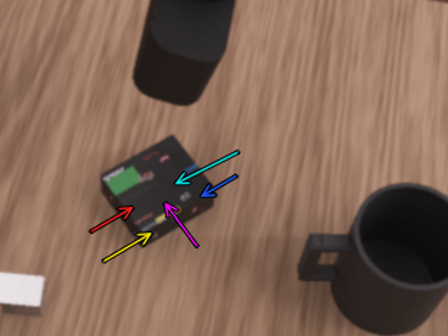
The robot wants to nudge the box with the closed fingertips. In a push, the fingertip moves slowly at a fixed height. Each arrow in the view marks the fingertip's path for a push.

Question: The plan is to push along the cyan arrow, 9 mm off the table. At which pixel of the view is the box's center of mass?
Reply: [157, 190]

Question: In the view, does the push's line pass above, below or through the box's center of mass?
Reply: Through it

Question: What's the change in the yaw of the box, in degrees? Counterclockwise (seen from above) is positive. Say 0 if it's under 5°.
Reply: 0
